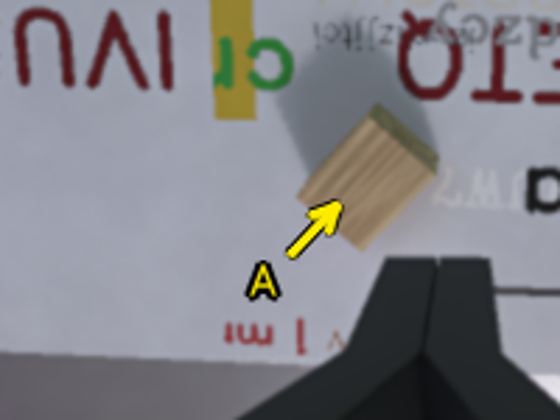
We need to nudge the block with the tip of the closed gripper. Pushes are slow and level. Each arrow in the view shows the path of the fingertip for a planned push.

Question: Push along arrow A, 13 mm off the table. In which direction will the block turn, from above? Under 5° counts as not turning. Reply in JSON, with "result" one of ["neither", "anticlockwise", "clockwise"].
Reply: {"result": "neither"}
